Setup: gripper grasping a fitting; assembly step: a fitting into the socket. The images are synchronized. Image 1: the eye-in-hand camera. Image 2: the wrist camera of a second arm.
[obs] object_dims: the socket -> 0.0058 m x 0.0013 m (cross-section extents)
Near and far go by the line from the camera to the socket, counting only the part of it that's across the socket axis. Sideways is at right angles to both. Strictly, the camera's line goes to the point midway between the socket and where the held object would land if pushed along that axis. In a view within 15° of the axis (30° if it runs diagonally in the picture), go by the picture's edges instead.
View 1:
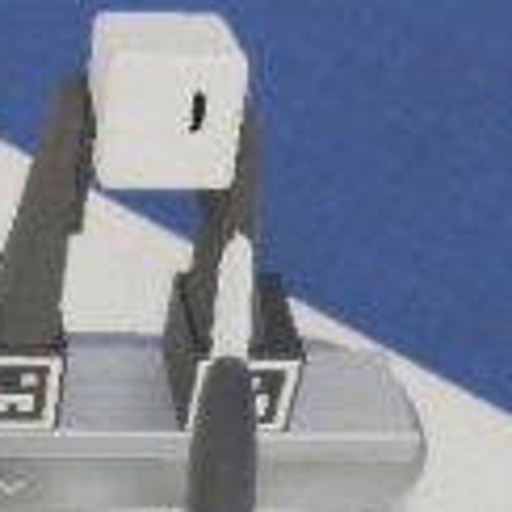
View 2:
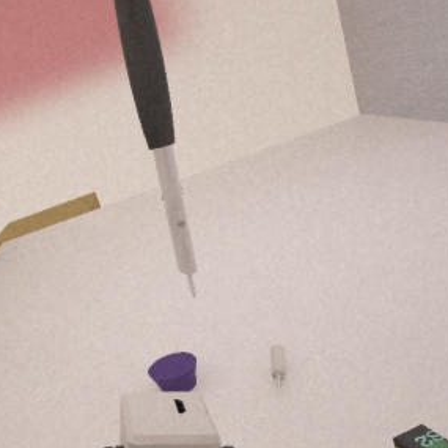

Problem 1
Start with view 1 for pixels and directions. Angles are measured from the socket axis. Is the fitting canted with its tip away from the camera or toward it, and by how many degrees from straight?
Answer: Tip away from the camera, 8°

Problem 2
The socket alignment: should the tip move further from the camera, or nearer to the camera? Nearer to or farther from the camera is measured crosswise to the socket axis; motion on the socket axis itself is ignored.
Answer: nearer

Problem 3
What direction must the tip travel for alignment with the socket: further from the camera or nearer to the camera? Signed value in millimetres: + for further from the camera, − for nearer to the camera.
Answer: -5

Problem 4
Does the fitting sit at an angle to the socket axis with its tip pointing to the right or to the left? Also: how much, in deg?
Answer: 12 deg right

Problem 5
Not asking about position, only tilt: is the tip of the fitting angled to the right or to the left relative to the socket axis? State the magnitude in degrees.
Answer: 12 deg right

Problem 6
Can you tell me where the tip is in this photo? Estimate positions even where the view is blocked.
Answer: (236, 250)

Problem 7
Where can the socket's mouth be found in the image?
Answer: (198, 112)

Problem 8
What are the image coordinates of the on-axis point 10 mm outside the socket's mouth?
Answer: (214, 145)

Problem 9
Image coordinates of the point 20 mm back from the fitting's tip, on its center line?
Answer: (230, 339)

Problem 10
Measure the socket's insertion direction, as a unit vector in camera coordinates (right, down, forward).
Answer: [-0.02, -0.45, 0.89]

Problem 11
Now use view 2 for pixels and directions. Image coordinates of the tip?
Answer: (192, 294)

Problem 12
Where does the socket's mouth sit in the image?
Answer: (180, 406)

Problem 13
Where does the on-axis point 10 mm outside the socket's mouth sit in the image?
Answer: (182, 361)

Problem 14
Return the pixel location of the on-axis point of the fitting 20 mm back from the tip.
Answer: (170, 187)

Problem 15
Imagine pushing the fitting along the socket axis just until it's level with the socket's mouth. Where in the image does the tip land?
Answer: (185, 420)

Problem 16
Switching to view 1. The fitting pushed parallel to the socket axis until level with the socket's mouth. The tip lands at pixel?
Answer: (193, 150)

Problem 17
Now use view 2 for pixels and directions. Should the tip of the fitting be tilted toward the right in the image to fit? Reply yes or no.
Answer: no
